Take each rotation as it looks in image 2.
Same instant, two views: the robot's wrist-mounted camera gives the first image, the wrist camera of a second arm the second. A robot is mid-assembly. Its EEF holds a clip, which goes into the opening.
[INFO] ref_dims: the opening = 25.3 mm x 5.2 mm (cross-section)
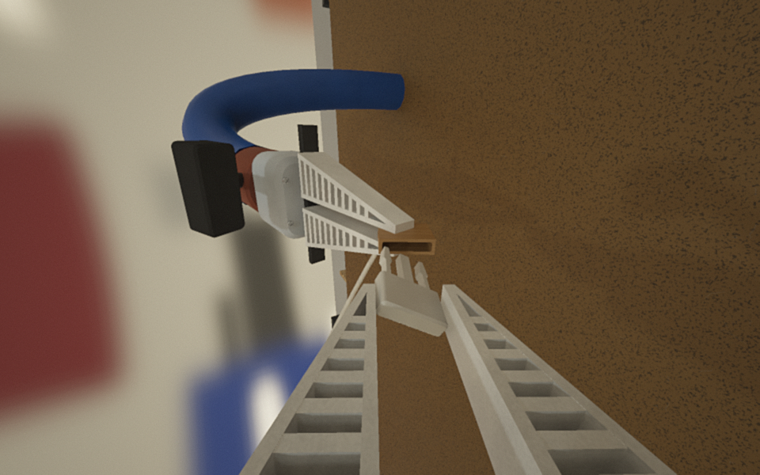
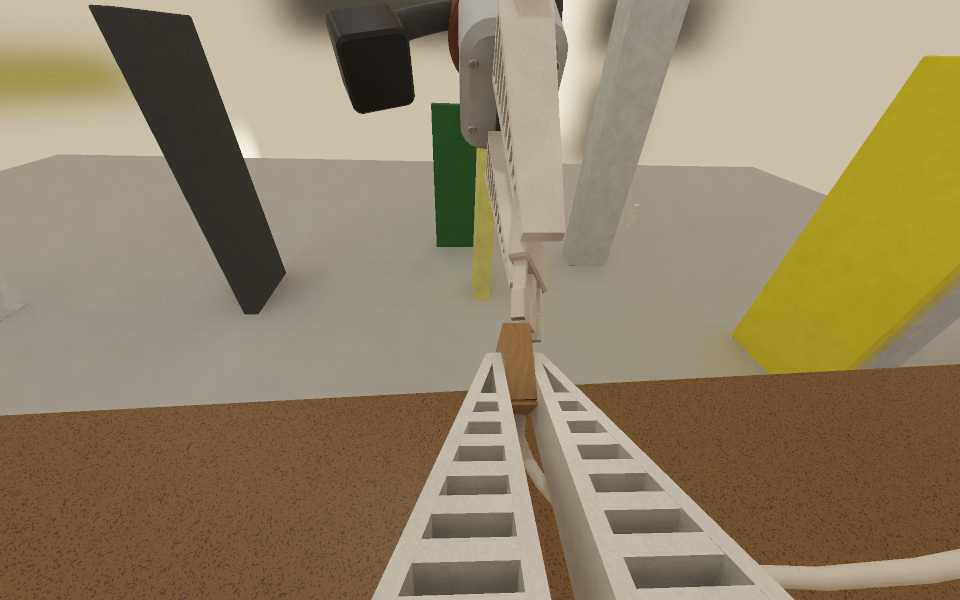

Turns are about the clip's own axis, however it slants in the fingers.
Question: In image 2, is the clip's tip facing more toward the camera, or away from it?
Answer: toward

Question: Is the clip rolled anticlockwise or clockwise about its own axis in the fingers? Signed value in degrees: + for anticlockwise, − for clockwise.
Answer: 26

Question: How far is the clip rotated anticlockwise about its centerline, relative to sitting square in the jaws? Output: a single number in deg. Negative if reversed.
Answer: 26
